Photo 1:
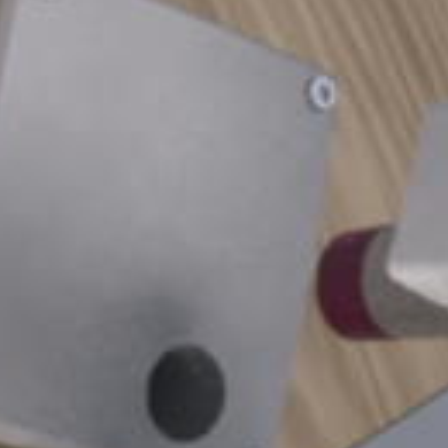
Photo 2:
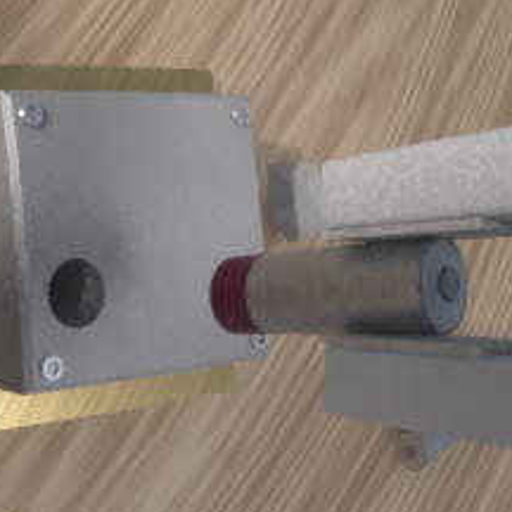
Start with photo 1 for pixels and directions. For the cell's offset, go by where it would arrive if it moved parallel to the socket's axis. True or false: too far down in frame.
False

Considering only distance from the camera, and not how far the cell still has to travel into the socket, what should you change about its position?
Move it closer to the camera

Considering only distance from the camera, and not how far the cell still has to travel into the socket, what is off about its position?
It is too far from the camera

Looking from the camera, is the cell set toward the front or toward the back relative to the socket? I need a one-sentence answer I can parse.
It is set toward the back.
